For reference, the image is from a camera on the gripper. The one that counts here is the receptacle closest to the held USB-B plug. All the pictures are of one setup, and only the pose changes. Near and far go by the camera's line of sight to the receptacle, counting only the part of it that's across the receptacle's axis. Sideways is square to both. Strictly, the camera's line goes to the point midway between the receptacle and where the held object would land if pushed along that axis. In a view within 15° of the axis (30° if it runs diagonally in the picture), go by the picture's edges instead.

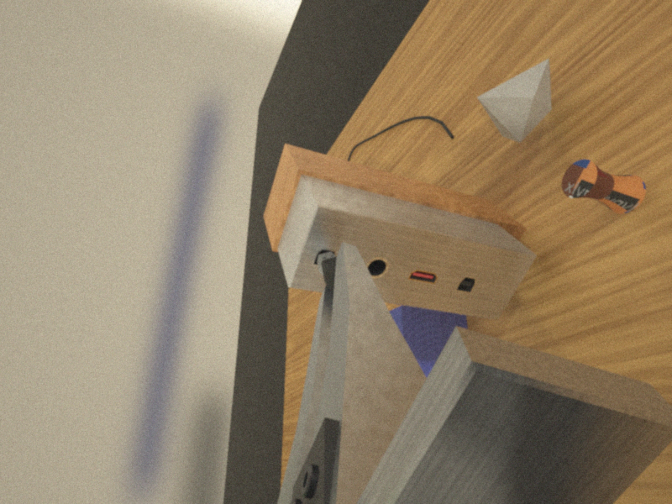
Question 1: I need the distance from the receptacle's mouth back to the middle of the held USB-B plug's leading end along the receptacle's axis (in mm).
2.0

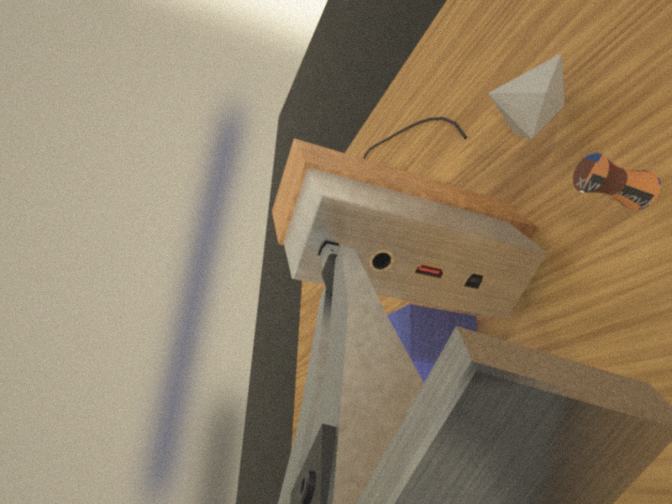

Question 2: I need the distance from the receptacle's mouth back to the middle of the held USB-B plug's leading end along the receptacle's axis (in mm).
2.3

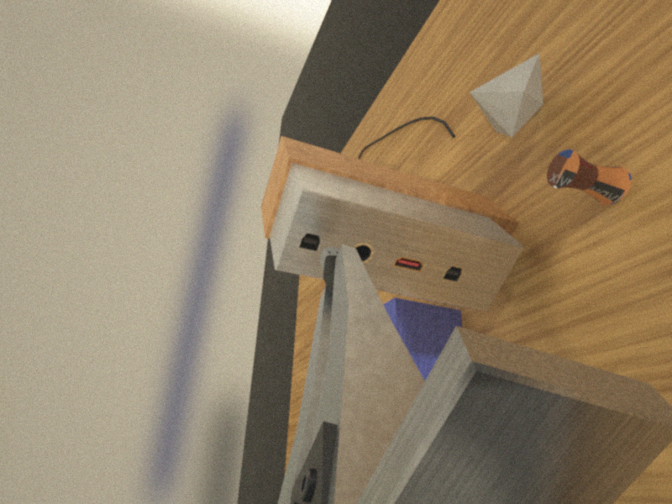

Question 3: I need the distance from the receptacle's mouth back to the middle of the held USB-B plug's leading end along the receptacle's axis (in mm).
12.2

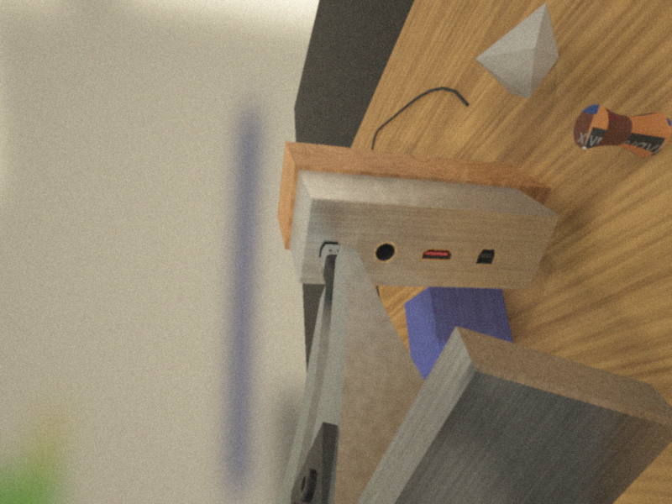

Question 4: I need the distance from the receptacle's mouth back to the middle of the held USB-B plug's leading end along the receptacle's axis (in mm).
1.9

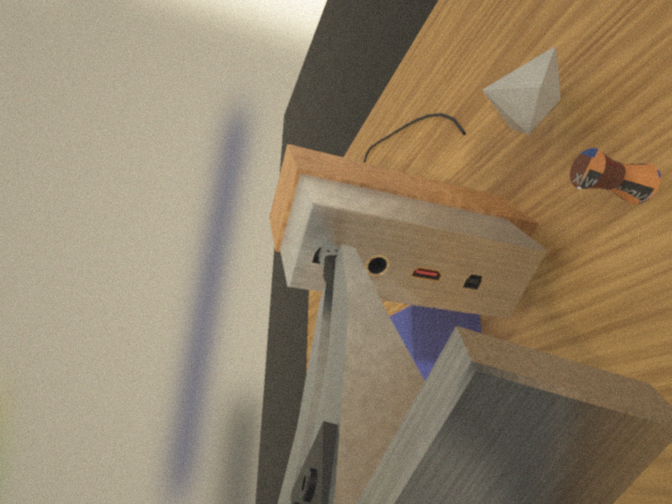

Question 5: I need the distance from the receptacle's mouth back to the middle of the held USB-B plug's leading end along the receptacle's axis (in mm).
0.4

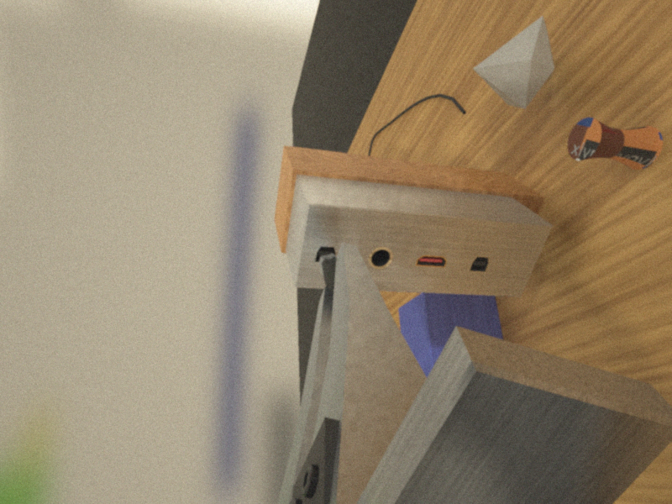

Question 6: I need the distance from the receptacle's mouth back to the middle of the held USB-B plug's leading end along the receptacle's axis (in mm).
3.5
